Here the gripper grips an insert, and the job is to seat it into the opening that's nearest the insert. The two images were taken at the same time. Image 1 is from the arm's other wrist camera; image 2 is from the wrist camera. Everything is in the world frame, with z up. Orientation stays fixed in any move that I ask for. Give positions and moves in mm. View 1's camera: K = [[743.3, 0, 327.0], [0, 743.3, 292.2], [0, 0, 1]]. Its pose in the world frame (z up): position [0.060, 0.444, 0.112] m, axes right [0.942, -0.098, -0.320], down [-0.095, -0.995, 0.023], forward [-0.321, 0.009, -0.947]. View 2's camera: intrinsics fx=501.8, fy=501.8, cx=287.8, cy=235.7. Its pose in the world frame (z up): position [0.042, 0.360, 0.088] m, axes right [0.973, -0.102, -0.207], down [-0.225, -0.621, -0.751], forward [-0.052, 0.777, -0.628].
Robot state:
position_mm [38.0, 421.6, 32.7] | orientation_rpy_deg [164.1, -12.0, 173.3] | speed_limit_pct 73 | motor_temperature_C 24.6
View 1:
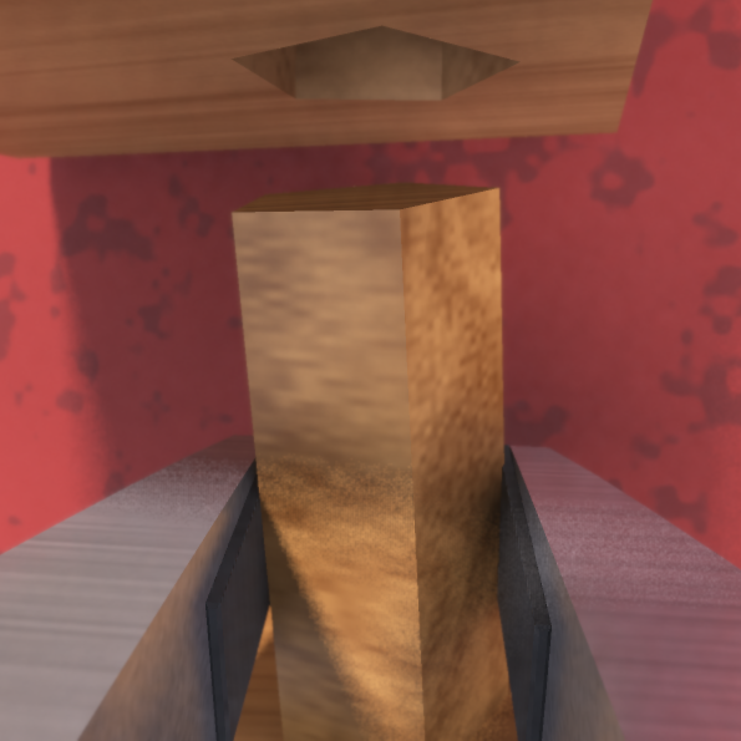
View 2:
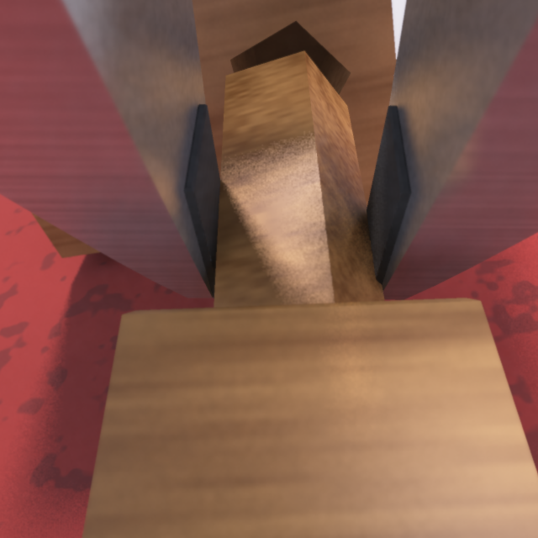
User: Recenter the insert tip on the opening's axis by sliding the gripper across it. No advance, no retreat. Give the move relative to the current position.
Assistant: [1.0, -0.1, -0.6]
